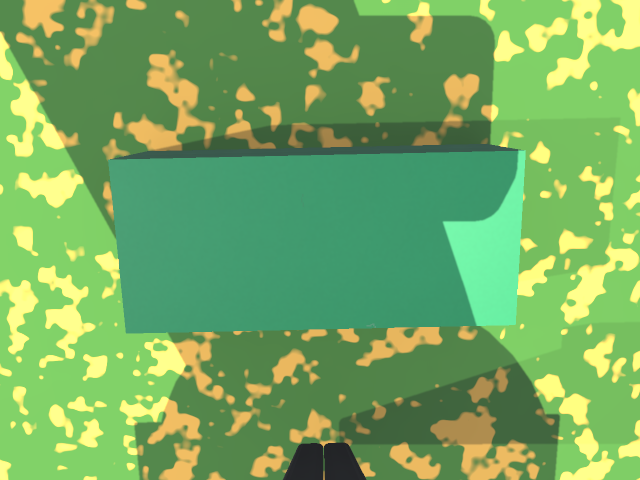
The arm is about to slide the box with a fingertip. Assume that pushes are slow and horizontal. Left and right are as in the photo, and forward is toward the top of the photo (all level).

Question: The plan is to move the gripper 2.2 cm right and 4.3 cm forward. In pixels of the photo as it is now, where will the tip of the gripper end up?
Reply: (433, 257)

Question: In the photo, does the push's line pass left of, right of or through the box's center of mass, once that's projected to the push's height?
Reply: Right of it

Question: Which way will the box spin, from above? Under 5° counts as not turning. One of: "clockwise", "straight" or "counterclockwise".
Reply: counterclockwise
